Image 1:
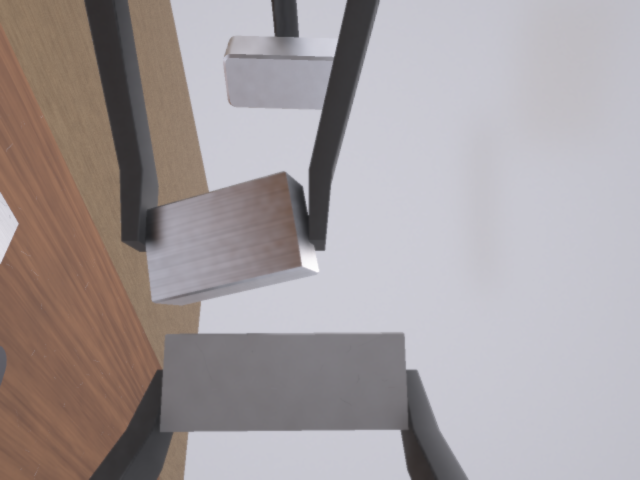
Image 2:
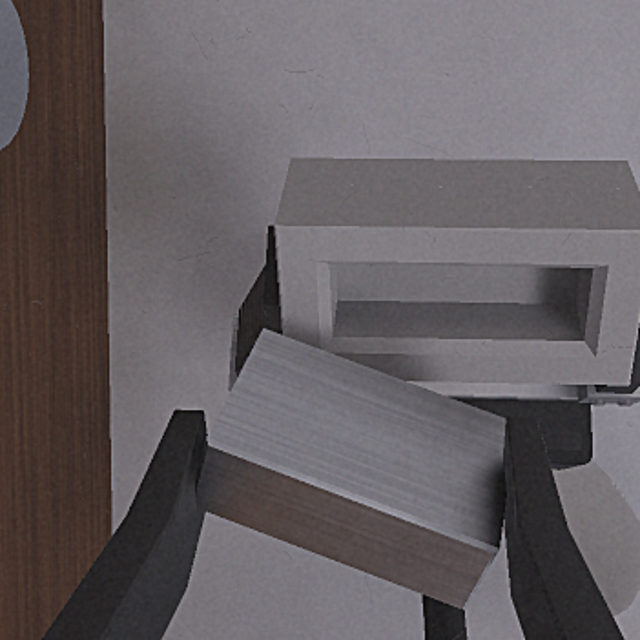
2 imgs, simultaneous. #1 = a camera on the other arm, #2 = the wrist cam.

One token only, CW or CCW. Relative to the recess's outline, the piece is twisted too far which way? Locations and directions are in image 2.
CW

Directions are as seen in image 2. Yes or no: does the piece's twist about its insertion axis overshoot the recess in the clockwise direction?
Yes

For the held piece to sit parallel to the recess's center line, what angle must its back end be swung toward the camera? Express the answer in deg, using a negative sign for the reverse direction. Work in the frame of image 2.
-0.7

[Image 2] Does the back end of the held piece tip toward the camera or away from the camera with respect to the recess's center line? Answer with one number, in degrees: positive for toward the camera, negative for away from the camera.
0.7

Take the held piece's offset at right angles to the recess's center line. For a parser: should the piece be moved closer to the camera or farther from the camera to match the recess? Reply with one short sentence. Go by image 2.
It should be moved closer to the camera.

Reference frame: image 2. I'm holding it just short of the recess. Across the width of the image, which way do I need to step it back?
To the right.

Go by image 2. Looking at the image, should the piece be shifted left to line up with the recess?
No

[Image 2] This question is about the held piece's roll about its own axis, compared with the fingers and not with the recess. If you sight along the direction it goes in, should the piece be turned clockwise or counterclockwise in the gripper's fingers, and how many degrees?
Counterclockwise, 16.8 degrees

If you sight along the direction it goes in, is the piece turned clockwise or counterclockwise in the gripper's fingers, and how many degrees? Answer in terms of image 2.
Clockwise, 16.8 degrees
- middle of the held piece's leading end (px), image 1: [236, 288]
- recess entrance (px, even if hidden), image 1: [288, 335]
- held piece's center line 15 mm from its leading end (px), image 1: [229, 236]
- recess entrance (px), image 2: [459, 310]
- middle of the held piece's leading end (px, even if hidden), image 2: [377, 403]
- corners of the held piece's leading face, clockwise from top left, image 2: [267, 329], [511, 421], [483, 474], [250, 387]
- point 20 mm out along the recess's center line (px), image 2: [463, 389]
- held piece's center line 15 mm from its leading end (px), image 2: [356, 469]
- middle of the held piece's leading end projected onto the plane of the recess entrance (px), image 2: [380, 356]
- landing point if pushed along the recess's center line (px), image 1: [235, 334]

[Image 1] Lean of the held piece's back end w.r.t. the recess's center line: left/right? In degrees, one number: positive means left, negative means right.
9.8
